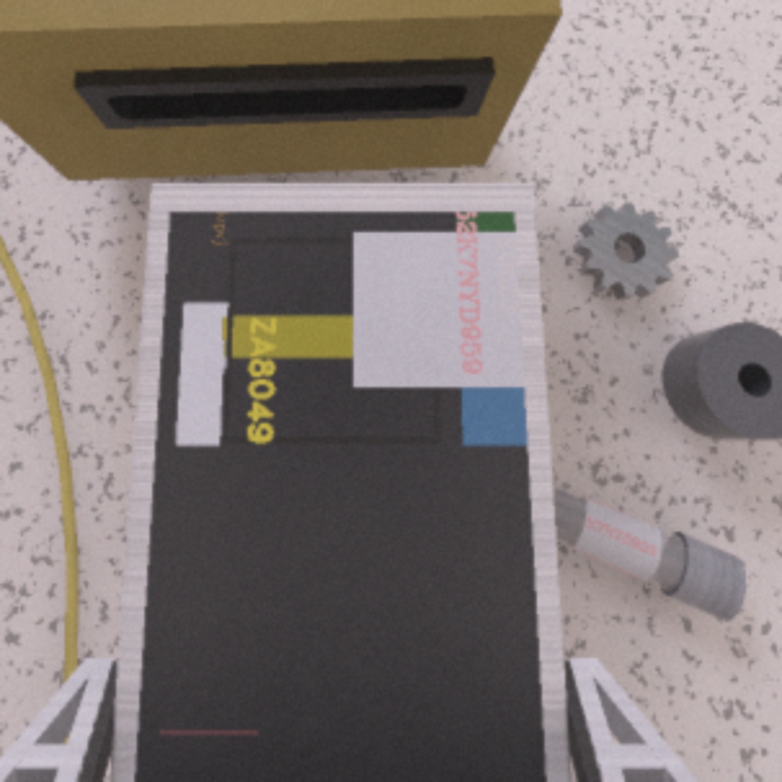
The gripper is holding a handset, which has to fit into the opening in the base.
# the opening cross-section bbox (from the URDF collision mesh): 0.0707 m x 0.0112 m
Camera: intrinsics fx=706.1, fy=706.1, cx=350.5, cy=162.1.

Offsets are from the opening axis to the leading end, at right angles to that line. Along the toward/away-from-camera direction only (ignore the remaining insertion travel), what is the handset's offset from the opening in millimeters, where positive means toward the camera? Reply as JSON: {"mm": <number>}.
{"mm": 8.4}
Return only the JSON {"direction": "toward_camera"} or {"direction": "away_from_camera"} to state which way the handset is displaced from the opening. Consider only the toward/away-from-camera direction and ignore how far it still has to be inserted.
{"direction": "toward_camera"}
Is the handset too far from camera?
No
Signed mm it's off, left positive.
-9.7 mm
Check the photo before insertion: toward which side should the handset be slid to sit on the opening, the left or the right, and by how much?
The left, 9.7 mm
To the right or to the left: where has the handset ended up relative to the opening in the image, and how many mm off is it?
To the right, 9.7 mm
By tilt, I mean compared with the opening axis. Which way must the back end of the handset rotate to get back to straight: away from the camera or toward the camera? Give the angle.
Toward the camera, 7°
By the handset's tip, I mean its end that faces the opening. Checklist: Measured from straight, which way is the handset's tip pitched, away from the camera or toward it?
The tip is pitched 7° toward the camera.
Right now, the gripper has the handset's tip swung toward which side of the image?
Right
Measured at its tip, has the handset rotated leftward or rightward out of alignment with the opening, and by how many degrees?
Rightward, 2°
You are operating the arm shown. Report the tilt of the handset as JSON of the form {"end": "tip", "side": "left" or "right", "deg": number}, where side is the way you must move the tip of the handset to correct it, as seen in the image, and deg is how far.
{"end": "tip", "side": "left", "deg": 2}
